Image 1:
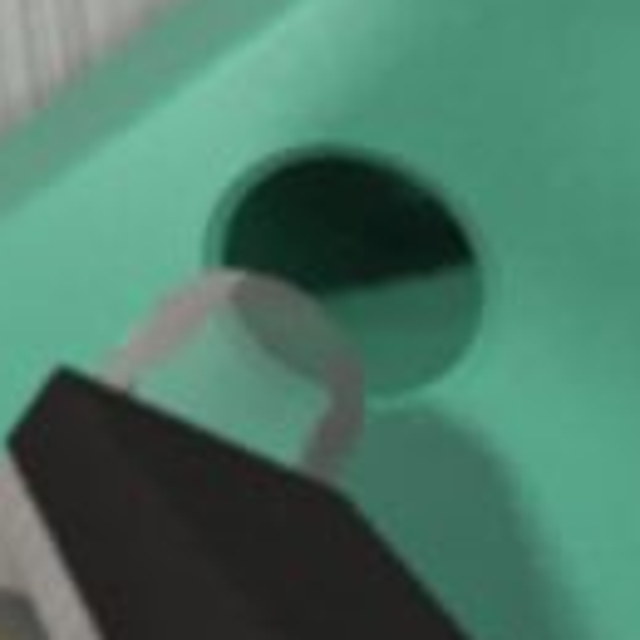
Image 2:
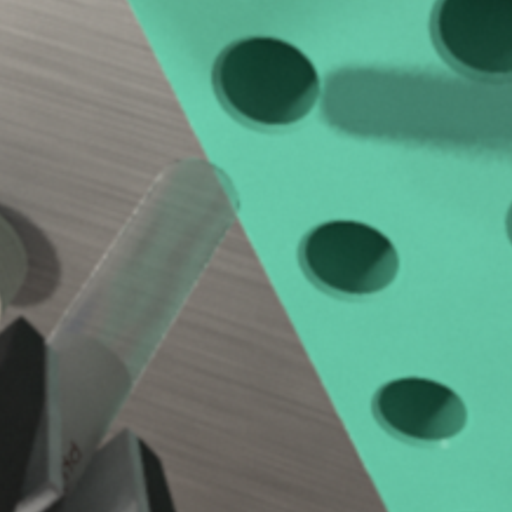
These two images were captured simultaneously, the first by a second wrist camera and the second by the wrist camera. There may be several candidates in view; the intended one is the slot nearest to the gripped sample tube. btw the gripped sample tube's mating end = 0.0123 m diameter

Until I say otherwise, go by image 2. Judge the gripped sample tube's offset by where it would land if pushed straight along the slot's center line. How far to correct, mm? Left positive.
-1 mm

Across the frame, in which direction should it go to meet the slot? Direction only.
right

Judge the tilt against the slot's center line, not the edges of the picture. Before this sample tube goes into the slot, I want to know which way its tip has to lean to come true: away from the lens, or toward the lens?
Away from the lens

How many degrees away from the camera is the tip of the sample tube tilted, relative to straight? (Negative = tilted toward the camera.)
-3°

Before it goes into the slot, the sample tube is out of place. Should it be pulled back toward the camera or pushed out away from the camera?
Pulled back

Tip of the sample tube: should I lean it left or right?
Left.

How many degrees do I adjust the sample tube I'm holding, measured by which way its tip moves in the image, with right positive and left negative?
-3°
